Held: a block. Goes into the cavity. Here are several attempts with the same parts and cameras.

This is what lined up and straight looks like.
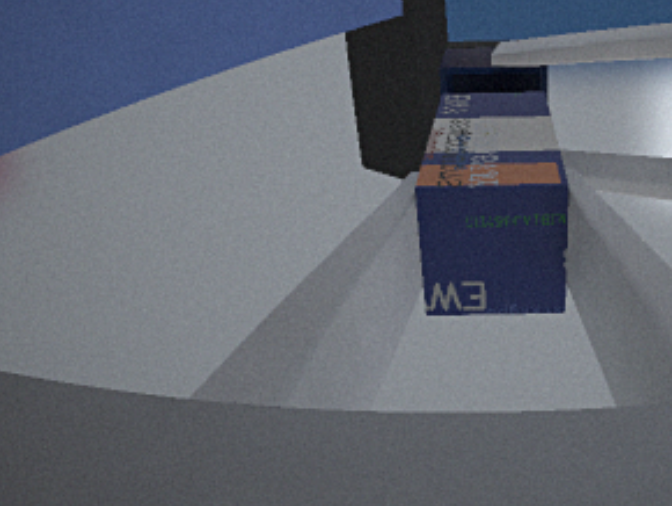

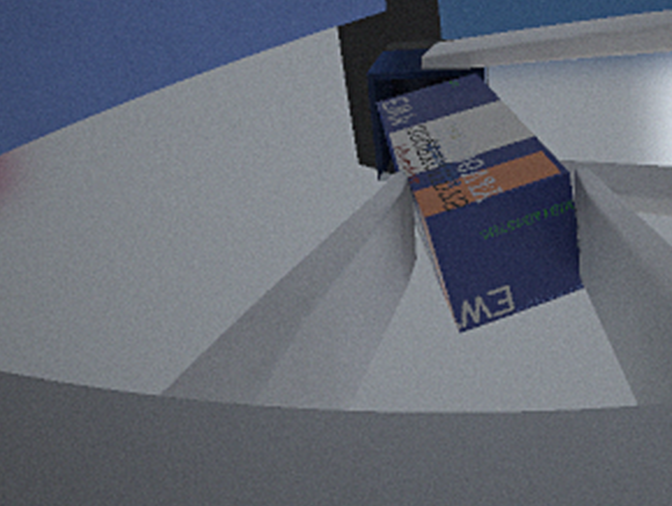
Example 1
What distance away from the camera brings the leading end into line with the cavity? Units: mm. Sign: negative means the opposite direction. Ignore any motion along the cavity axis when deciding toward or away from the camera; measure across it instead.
1.2

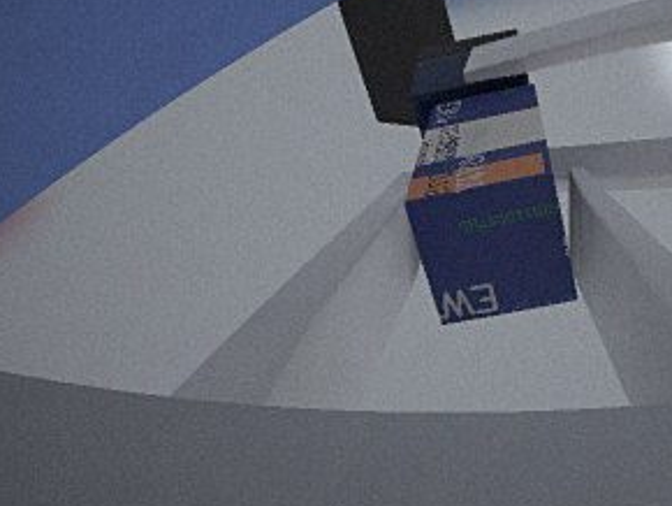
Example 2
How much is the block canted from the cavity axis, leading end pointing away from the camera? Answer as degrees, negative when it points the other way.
7
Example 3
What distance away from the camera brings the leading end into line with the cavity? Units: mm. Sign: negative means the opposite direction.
0.5

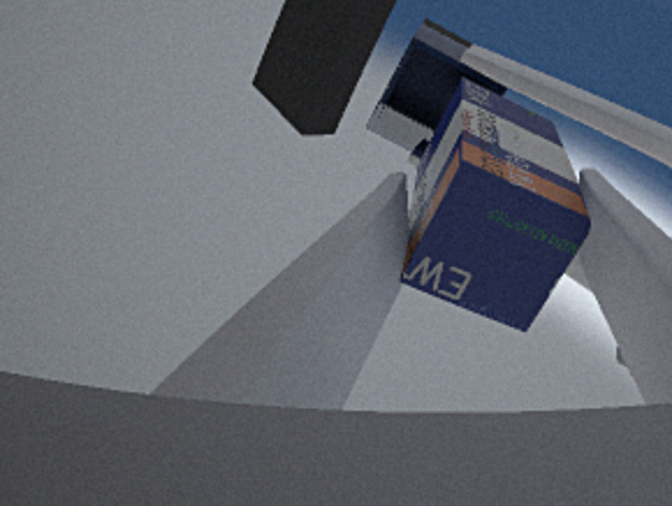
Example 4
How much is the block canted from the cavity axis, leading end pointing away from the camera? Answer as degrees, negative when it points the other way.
0
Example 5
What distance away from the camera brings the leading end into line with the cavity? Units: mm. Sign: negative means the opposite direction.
-2.0

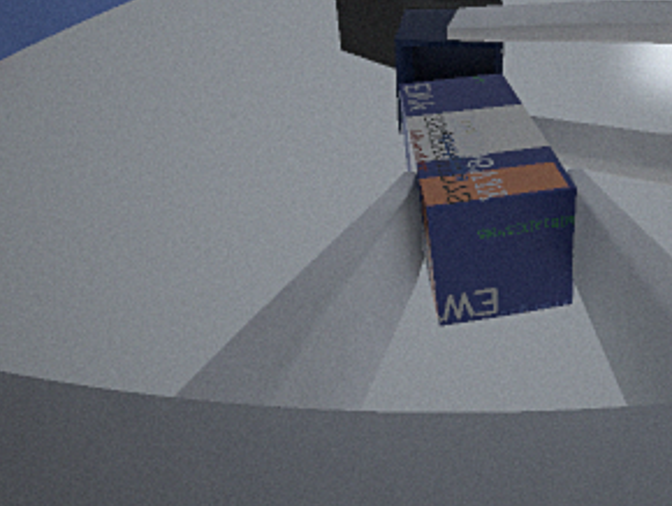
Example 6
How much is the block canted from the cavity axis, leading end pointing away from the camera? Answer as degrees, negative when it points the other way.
6
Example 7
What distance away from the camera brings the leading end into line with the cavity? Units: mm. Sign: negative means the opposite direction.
2.0

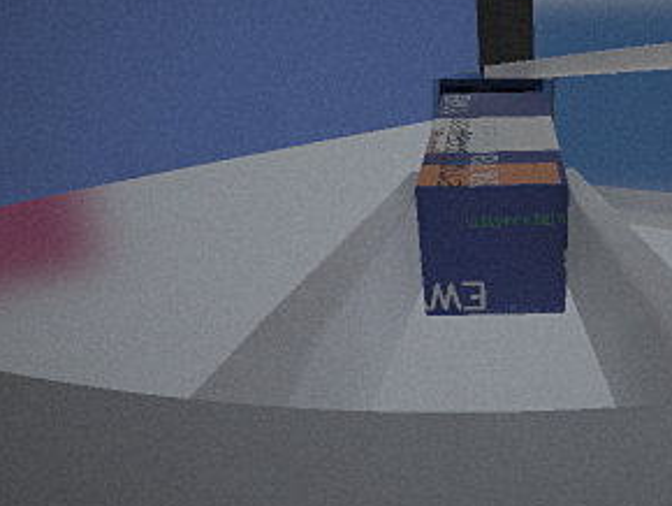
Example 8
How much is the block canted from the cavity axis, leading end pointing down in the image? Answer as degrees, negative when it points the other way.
-11
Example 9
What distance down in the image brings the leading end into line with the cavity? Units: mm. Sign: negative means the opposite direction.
-0.4

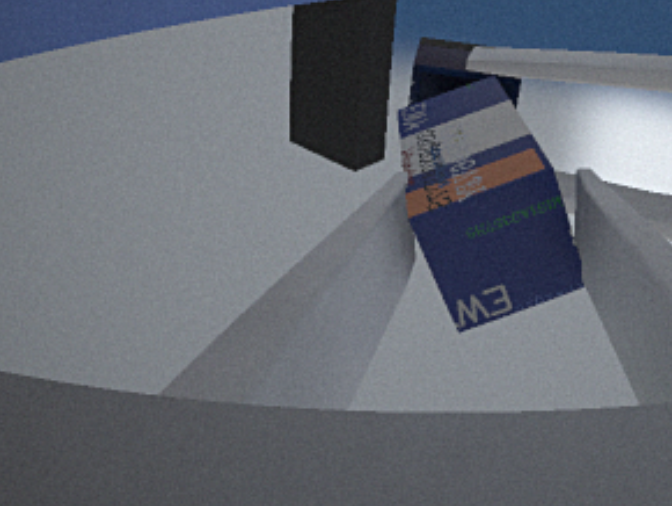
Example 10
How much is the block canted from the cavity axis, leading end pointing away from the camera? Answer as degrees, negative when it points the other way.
-1
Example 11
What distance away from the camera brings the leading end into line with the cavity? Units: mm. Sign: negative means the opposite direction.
2.6

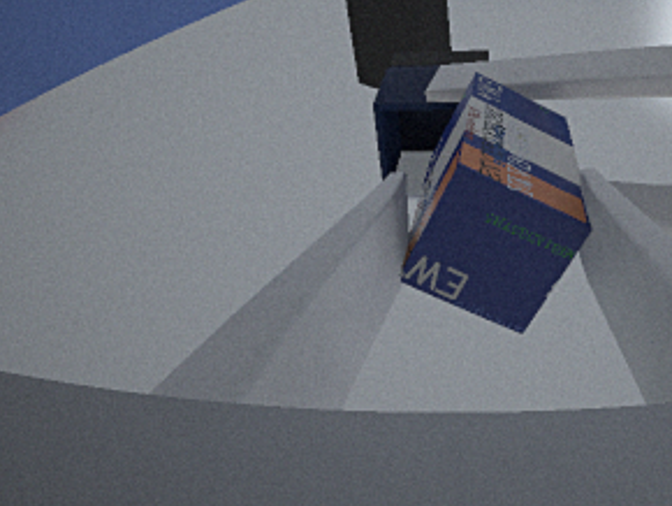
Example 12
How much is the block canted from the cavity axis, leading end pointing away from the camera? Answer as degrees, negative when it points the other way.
7
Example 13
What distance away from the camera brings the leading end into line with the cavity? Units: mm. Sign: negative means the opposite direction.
14.8
